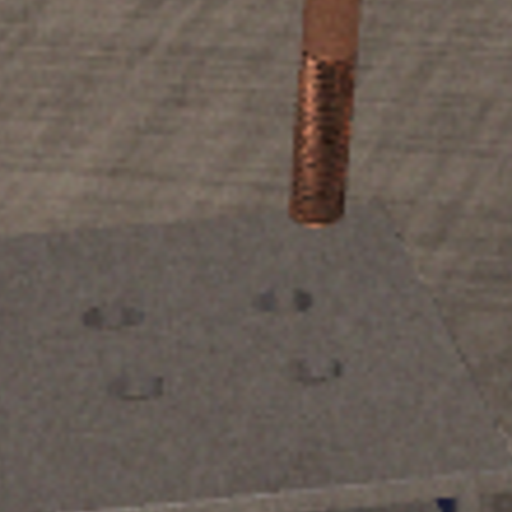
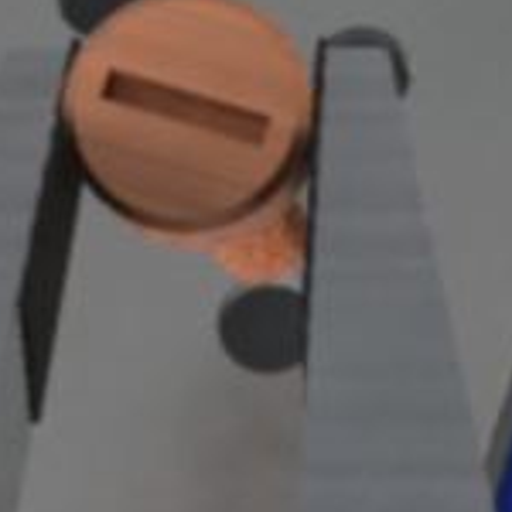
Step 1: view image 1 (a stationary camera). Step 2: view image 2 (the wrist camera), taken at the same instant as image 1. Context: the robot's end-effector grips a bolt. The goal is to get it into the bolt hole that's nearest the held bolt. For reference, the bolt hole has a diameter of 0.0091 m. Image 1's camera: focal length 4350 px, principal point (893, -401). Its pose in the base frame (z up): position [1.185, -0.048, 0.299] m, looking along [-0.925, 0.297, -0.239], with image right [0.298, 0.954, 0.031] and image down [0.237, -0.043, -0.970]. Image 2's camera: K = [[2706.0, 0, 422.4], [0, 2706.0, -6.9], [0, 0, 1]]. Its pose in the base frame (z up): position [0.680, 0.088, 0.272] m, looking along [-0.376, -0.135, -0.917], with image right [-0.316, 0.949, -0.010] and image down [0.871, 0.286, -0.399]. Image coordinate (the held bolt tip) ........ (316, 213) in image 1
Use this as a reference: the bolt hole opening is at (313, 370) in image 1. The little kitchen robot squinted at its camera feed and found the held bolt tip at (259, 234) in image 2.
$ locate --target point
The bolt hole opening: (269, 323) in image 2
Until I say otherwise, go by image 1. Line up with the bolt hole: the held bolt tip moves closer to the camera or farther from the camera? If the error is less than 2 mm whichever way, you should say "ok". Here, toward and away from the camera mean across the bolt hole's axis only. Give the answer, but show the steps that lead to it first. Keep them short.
Image 1: tip at (316, 213), bolt hole at (313, 370)
Image 2: tip at (259, 234), bolt hole at (269, 323)
Let g be the gap along the axis, d the offset away from image 1's camera, and s the offset to the right in image 1
s ≈ 0.4 mm
In image 1 it looks 21.4 mm out along the axis: 0.91 g + 0.41 d = 21.4
In image 2 it looks 0.8 mm across the axis (right is positive): 0.66 d + 0.75 s = 0.8
Solving: g = 23.2 mm, d = 0.8 mm
Answer: ok
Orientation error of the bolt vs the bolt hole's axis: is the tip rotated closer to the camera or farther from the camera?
farther
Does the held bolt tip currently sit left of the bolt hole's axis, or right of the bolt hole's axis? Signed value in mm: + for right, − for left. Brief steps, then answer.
Tip at (316, 213), bolt hole at (313, 370)
Gap along the axis ≈ 23.1 mm
Pushed straight in, it lands at (316, 367)
Its miss has a component of 2.8 px right
Scale that way ≈ 7.17 px/mm
Offset = 2.8 / 7.17 = 0.4 mm
Answer: 0.4
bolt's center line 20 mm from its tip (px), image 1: (326, 88)
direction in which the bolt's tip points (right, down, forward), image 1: [-0.12, 0.92, 0.38]
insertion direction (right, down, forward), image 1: [-0.03, 0.97, 0.24]
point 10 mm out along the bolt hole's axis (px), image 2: (261, 289)
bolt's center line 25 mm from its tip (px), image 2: (229, 182)
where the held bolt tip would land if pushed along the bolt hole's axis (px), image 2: (277, 318)
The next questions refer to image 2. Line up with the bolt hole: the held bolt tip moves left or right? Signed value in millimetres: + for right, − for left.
-0.8
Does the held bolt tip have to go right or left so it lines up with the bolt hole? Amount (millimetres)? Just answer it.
0.8 mm left
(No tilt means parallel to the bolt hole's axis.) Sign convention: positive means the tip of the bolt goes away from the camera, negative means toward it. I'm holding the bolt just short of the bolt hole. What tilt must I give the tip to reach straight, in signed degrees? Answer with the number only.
-10
